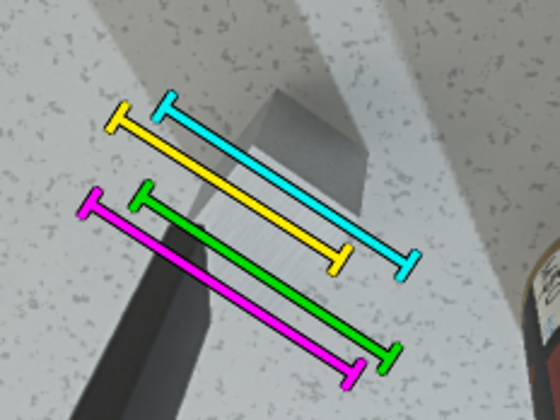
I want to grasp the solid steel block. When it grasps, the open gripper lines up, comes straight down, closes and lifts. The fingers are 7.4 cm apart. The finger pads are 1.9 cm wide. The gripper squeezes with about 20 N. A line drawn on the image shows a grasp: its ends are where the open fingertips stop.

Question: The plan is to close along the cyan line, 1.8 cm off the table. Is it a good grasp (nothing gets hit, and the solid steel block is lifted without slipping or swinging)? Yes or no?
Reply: Yes
